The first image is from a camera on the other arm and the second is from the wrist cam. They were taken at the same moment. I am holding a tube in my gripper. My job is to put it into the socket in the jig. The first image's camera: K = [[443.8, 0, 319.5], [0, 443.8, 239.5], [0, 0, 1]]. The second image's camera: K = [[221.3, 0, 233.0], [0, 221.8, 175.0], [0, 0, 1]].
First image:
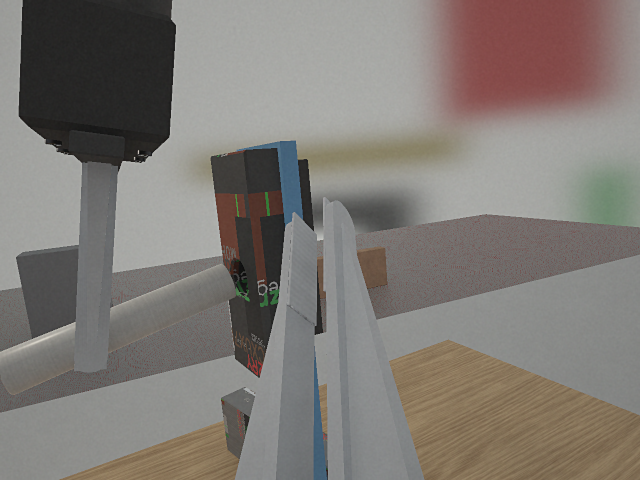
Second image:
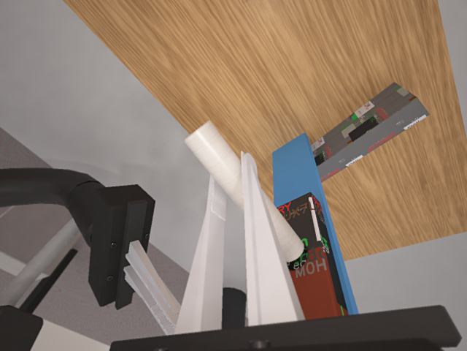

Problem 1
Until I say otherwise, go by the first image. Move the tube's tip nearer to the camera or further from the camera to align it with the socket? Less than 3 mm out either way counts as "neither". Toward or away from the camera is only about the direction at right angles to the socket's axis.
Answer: neither
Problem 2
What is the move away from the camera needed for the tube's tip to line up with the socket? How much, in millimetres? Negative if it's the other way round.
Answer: -1.6
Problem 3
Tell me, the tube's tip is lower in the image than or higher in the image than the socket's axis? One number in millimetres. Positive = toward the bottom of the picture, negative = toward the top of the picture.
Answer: -0.2
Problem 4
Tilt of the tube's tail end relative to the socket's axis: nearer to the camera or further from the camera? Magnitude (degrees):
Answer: 5° further
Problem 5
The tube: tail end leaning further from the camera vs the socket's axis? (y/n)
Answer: yes
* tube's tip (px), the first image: (227, 280)
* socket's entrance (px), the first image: (238, 278)
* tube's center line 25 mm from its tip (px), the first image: (173, 303)
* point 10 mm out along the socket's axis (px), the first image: (217, 283)
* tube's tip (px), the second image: (291, 250)
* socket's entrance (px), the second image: (293, 255)
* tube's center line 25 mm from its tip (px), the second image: (268, 220)
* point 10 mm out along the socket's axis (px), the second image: (284, 247)
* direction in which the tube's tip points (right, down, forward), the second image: [0.60, 0.75, 0.27]
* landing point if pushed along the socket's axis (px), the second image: (295, 254)
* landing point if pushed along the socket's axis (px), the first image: (237, 278)
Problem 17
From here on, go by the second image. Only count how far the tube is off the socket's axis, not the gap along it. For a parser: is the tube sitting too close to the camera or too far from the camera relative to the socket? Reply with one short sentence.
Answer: It is too close to the camera.
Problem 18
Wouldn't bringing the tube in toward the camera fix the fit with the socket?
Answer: No
